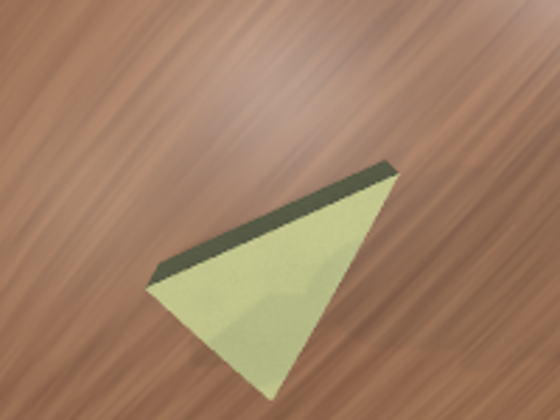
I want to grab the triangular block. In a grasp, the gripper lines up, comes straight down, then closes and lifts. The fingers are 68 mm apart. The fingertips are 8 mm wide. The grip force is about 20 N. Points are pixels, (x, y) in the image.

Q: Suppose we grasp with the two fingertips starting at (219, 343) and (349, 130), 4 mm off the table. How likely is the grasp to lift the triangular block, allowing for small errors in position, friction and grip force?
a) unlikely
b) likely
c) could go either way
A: c
